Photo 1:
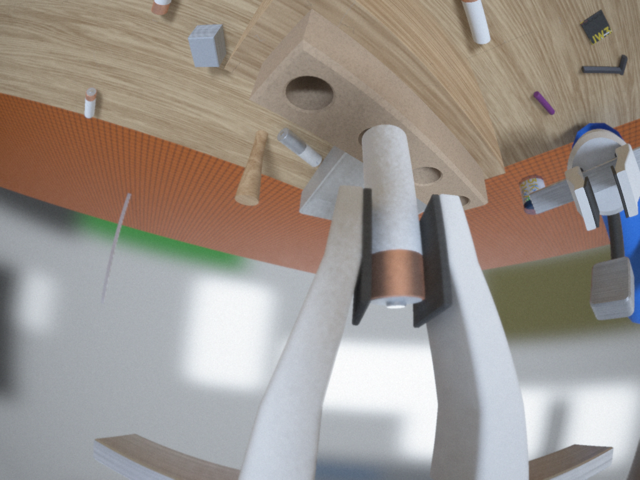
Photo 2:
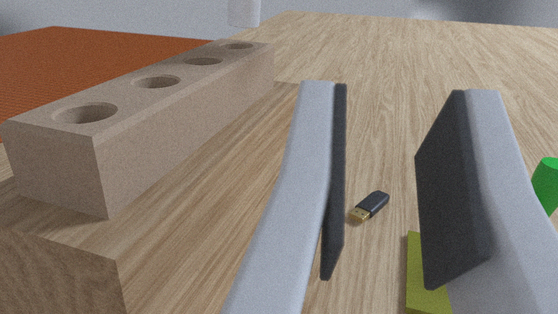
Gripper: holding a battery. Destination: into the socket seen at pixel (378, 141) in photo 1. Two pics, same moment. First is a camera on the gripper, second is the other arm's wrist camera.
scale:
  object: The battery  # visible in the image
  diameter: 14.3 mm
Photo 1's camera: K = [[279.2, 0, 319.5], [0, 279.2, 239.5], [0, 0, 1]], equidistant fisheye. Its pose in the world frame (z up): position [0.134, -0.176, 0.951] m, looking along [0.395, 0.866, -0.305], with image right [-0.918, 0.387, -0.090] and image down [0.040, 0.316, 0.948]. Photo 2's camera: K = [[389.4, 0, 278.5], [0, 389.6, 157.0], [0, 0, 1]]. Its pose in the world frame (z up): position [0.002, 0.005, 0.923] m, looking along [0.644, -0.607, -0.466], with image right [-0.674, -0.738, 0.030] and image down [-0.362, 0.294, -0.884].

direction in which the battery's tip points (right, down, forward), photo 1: [0.04, -0.93, 0.36]
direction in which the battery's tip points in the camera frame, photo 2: [-0.10, 0.87, 0.49]
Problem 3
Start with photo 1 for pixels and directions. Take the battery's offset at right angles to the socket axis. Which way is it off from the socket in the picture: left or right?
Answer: Right
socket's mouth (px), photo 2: (202, 60)
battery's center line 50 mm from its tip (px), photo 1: (395, 301)
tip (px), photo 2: (243, 24)
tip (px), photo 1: (384, 139)
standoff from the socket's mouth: 14.2 mm
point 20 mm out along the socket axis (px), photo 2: (199, 12)
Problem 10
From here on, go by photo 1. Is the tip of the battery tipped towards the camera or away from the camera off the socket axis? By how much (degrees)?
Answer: away, 3°
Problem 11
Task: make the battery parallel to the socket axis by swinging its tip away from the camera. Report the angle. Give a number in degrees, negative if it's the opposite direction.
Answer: -3
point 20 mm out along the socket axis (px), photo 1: (378, 184)
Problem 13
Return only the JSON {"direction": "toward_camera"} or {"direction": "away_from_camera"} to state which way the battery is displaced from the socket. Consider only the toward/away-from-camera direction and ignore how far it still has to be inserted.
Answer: {"direction": "toward_camera"}
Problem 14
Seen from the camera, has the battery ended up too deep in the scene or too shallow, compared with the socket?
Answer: Too shallow
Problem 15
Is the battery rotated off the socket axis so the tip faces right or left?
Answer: left
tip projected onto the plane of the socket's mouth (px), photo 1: (382, 108)
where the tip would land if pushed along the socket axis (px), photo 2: (243, 56)
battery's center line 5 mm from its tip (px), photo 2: (243, 13)
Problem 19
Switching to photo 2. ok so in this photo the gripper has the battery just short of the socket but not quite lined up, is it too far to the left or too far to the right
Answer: too far to the right
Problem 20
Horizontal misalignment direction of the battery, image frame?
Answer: right
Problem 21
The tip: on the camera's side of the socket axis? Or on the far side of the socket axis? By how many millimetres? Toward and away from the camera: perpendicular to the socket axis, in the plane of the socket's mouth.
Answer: far side, 5.7 mm
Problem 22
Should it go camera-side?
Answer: Yes.
